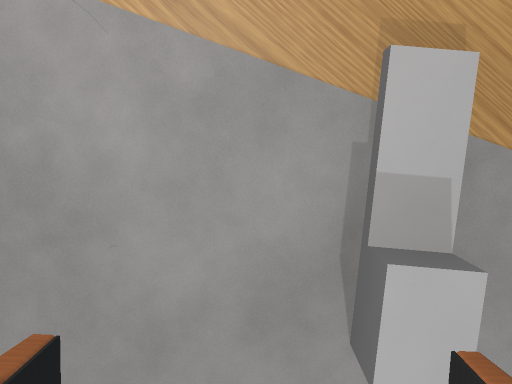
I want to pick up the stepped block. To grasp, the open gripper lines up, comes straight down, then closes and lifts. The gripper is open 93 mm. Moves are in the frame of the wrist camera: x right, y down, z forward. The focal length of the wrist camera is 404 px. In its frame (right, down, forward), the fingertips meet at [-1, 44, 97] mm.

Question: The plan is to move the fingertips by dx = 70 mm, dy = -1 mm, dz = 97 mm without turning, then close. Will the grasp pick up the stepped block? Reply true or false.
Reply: true

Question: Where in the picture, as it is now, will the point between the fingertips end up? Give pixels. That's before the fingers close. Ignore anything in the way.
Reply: [400, 281]

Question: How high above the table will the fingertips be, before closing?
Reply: 20 mm
